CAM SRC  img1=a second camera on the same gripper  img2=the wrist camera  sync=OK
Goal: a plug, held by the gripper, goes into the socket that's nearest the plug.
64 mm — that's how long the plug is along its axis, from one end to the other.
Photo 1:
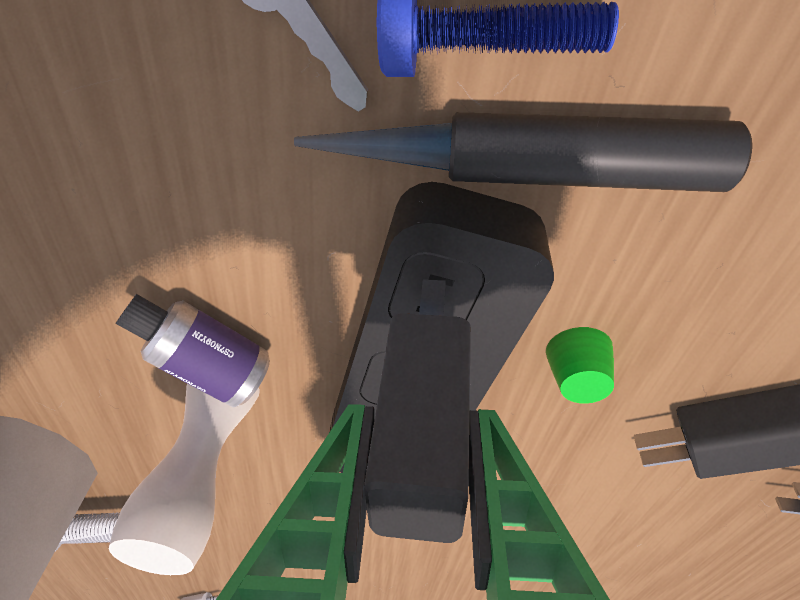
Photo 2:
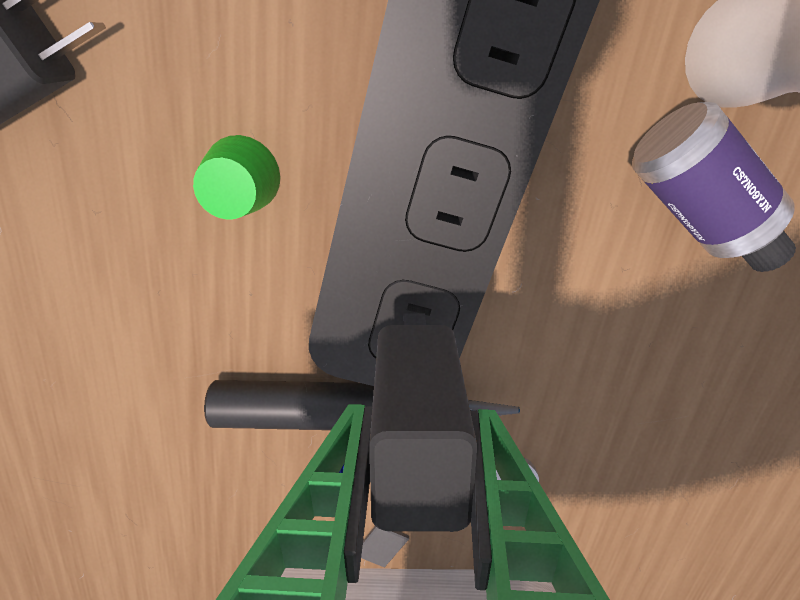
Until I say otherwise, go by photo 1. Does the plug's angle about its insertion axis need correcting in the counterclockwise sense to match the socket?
No.
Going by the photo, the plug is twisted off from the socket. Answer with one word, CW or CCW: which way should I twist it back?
CW
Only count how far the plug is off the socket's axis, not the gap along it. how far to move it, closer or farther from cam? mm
farther, 1.3 mm
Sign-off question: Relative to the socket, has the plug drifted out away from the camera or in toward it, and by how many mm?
In toward the camera, 1.3 mm
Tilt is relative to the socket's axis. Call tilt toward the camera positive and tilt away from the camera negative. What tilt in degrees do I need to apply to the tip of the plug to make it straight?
-3.0°
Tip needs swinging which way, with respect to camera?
Away from the camera.
